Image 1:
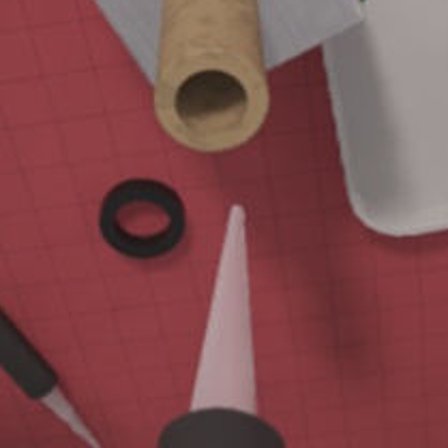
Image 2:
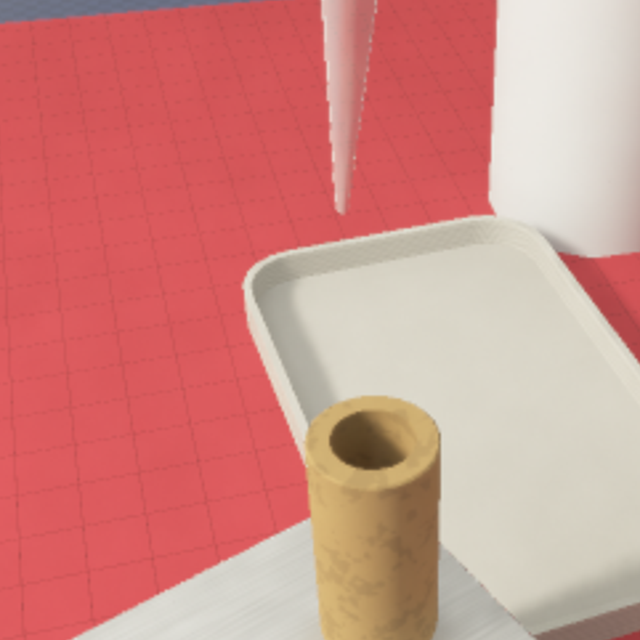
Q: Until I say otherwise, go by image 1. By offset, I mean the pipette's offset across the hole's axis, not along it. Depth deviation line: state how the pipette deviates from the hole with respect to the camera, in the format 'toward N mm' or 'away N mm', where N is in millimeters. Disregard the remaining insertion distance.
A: toward 2.9 mm
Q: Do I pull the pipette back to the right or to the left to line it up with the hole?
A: left
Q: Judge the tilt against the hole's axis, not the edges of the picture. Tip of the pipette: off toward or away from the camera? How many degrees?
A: Toward, 4°
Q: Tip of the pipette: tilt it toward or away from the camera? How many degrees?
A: Away, 4°
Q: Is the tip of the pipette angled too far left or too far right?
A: Too far right
